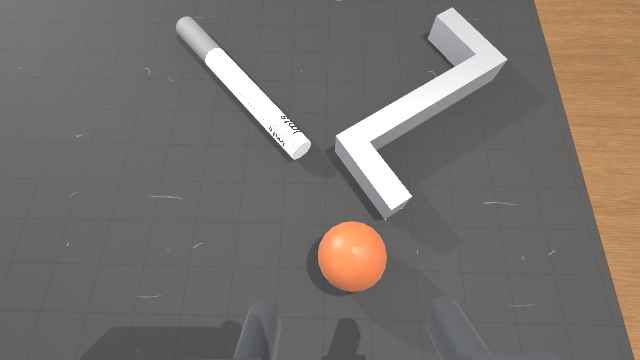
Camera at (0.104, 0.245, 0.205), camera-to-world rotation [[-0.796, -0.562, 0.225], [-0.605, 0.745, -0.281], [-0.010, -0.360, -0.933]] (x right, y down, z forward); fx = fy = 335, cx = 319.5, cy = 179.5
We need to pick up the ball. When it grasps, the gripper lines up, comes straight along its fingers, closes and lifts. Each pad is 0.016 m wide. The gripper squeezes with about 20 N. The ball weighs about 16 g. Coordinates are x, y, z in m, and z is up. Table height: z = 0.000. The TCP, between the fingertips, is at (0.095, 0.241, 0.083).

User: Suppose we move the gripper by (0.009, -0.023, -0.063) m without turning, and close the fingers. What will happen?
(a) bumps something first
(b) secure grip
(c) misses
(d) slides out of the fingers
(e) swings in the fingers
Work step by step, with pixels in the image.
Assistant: Open fingertips: (309, 268) and (401, 266)
Their height above the table: 0.020 m
Way in: clear.
The fingers overlap it by 0.014 m from their tips.
Width at the pads: 0.035 m
Once gripped, the pads press on it about 20° from head-on.
Weight: about 16 g
Center of mass: (352, 255)
The pads can hold that.
Answer: b

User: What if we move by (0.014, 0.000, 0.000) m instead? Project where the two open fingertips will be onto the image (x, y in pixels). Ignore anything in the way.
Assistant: (249, 291) and (391, 289)

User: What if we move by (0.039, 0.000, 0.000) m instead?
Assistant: (198, 249) and (332, 246)

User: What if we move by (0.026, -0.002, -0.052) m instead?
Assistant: (255, 280) and (353, 278)

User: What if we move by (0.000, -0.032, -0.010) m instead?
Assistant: (335, 249) and (460, 246)

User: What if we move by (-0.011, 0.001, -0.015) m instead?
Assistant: (306, 340) and (439, 337)

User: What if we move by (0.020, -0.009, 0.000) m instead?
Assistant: (254, 261) and (391, 258)

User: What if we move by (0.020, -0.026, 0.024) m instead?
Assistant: (274, 204) and (435, 201)
